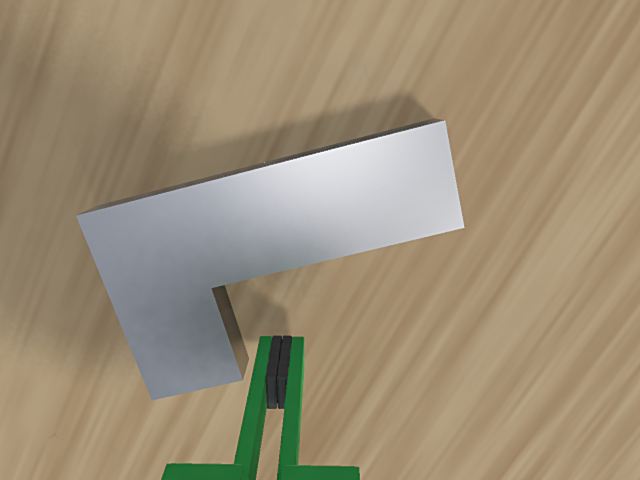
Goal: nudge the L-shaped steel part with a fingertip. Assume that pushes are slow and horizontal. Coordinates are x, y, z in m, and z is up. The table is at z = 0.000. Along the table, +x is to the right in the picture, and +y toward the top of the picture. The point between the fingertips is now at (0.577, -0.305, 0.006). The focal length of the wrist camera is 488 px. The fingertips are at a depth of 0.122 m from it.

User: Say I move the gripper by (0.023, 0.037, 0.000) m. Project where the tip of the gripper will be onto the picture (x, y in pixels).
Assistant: (381, 205)

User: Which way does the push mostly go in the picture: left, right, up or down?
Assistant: up

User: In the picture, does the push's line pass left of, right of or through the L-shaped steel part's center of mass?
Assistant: Right of it

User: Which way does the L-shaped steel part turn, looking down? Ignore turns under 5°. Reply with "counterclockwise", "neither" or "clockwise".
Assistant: counterclockwise
